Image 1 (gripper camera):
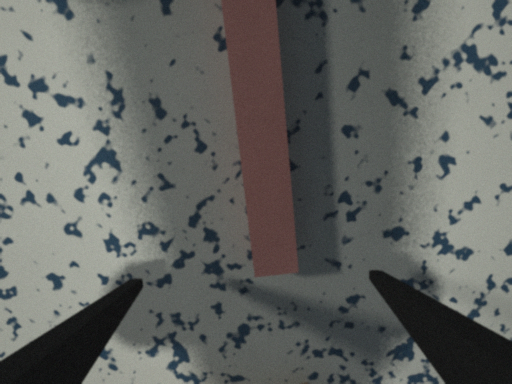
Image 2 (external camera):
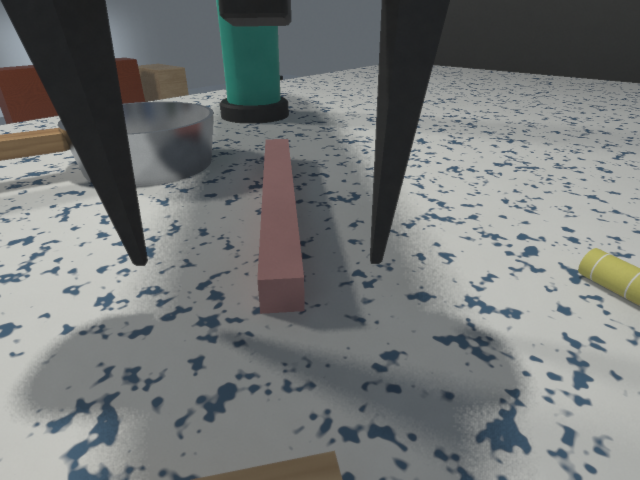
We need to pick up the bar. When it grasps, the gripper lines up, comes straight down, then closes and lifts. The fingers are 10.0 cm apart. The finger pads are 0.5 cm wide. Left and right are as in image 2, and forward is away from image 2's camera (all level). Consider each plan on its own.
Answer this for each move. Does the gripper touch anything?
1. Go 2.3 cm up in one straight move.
No.
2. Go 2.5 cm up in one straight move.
No.
